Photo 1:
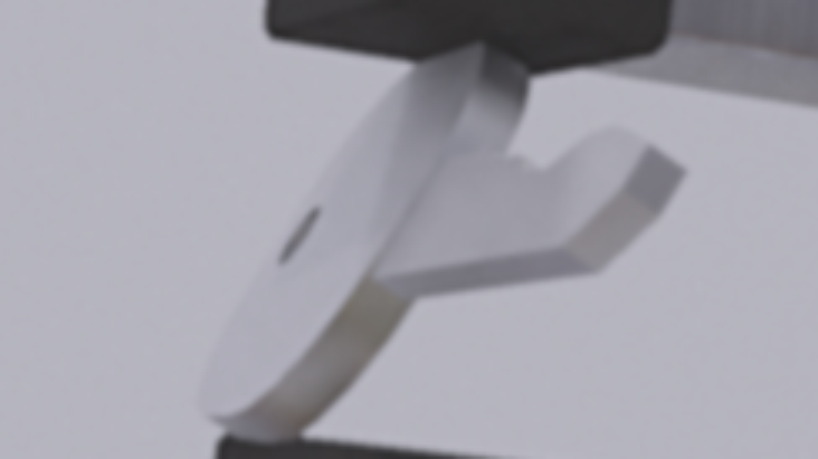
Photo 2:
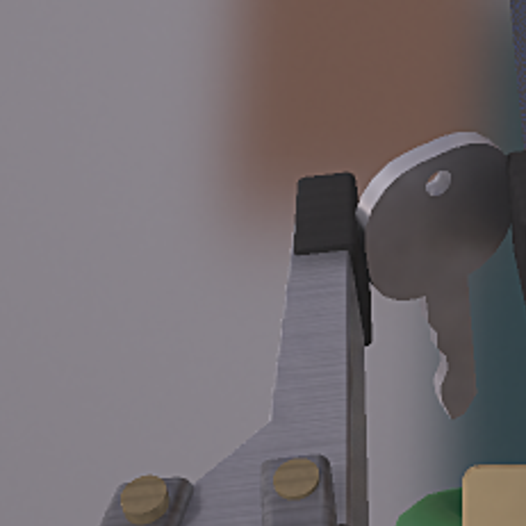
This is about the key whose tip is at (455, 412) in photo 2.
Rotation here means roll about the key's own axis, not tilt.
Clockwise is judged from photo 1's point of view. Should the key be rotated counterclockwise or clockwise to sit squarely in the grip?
counterclockwise

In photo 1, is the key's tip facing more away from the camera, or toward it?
toward

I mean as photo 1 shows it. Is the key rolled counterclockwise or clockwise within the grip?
clockwise
